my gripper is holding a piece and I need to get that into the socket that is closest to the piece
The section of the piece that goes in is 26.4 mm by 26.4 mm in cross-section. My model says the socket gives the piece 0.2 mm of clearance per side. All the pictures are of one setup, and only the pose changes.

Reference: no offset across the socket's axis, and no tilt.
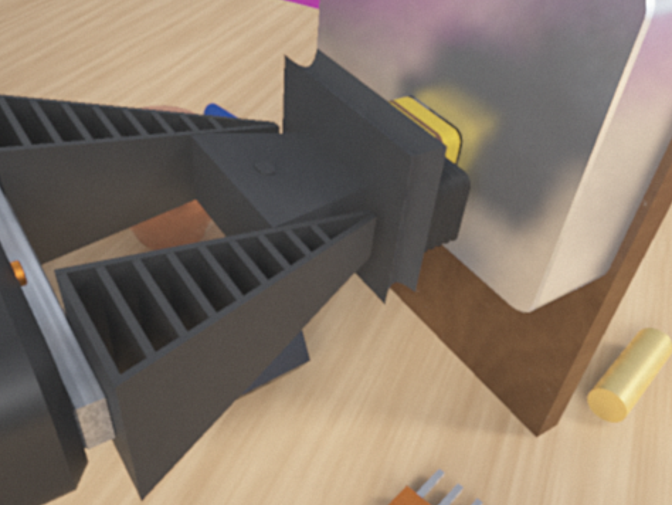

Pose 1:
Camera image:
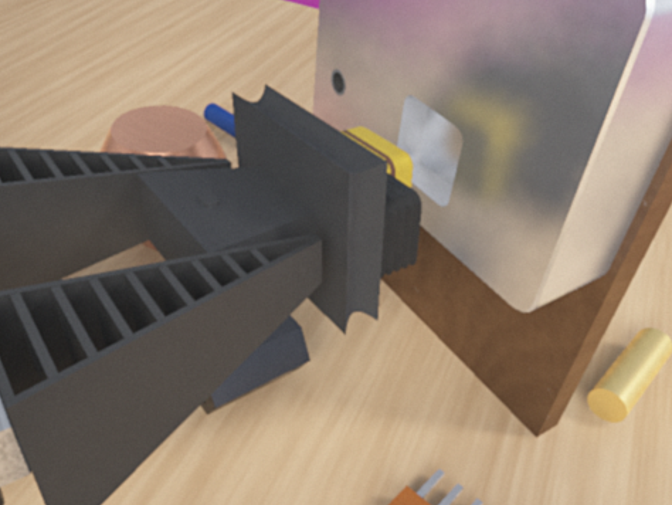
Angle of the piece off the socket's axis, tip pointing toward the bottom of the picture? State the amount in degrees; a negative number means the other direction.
0.0

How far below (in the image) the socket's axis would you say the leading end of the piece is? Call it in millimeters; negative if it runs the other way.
4.2

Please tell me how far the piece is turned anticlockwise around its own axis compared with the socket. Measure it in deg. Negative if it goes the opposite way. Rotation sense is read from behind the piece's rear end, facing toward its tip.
7.3

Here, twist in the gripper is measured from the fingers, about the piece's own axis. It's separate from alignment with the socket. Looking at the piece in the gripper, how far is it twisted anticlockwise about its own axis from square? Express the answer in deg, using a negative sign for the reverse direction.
0.0

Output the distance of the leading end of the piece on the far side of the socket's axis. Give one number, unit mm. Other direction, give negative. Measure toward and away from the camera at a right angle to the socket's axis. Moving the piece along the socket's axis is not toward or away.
3.2

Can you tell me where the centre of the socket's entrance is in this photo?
(426, 151)

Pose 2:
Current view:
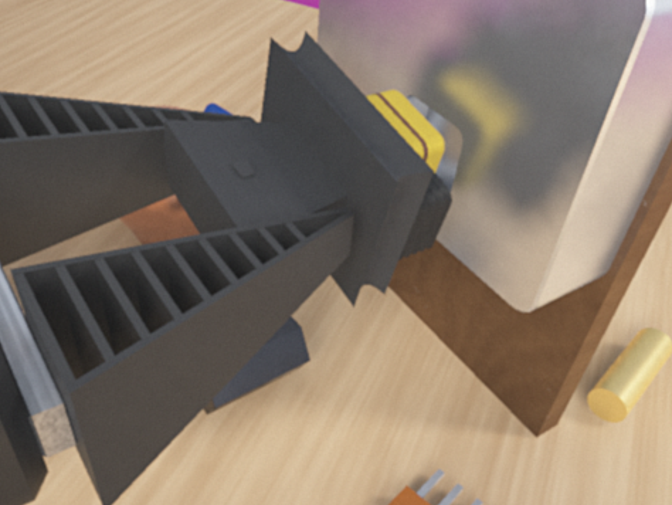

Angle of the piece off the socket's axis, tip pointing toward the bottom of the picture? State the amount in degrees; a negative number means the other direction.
-0.2

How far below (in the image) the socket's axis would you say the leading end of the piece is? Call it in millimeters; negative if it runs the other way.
-2.4

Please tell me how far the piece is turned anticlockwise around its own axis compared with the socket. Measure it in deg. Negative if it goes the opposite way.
-10.6

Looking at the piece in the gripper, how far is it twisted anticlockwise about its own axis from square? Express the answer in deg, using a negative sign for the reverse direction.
-10.6

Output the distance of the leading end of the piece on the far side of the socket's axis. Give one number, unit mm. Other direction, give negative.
-1.8

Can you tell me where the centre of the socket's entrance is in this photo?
(426, 151)

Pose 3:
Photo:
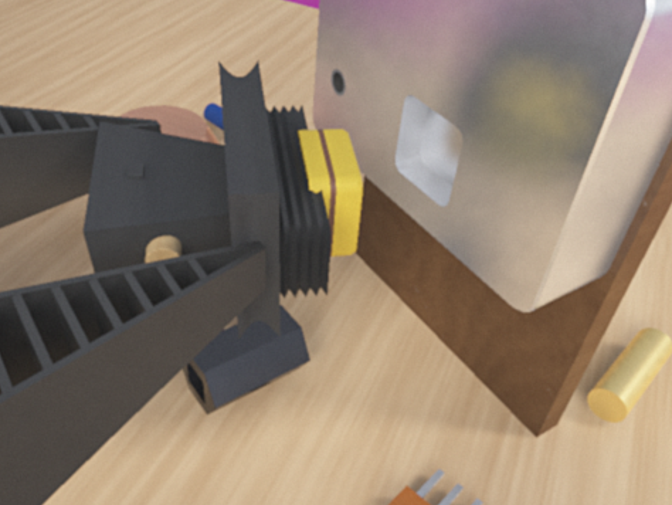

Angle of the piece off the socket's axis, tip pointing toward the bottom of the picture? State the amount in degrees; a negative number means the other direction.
14.1

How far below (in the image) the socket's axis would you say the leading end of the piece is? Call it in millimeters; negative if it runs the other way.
4.7

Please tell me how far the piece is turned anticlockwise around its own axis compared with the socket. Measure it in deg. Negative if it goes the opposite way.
-2.1

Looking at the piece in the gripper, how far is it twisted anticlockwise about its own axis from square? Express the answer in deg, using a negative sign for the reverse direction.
-1.7

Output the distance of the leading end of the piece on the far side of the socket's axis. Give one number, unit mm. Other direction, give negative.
-4.9

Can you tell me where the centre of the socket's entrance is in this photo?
(426, 151)

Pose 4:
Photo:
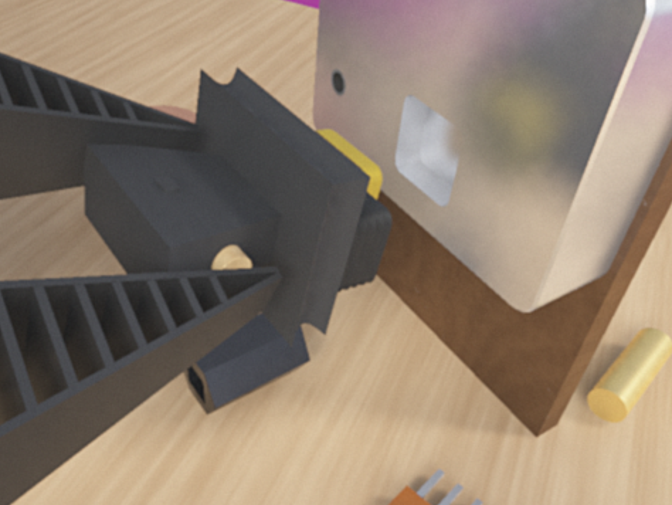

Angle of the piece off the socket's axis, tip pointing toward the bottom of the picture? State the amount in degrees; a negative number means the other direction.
5.5

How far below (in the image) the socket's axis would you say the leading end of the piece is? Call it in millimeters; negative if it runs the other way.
3.3

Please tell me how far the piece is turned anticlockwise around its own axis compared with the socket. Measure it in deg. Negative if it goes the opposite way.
-0.3

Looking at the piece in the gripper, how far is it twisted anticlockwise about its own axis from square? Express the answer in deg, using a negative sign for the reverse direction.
14.6

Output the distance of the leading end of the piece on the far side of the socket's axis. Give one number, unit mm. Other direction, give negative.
2.0

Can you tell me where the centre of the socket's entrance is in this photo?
(426, 151)

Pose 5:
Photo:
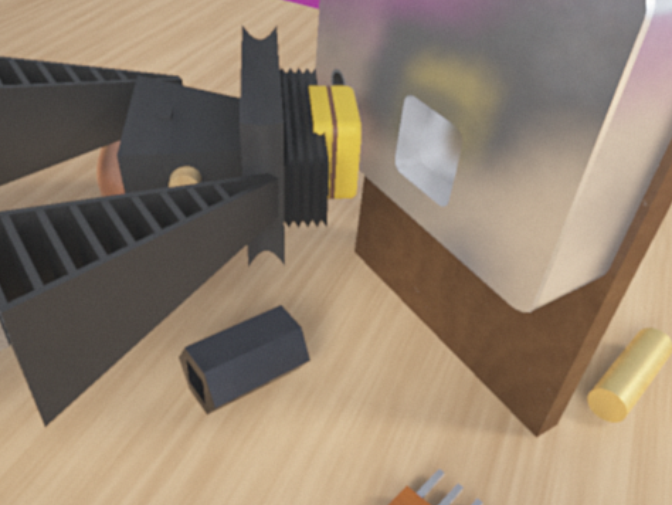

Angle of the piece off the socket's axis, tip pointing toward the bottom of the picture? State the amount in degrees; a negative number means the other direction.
15.2

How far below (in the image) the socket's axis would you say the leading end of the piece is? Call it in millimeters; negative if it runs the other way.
-8.5

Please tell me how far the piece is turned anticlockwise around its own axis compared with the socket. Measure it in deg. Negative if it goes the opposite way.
0.0

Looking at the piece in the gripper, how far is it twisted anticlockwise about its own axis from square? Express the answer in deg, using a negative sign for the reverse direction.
0.6

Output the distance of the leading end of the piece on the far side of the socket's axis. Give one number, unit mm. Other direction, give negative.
13.8

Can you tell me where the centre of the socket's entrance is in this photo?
(426, 151)
